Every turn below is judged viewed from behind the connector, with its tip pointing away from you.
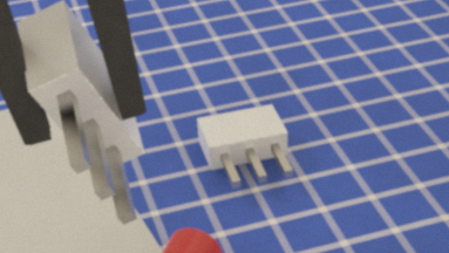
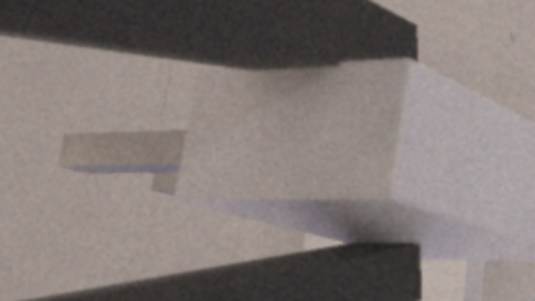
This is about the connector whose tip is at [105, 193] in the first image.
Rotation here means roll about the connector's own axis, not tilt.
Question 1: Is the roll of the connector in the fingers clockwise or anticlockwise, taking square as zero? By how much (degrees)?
Clockwise, 14 degrees
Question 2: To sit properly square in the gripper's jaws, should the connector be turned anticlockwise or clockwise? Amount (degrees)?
Anticlockwise, 14 degrees
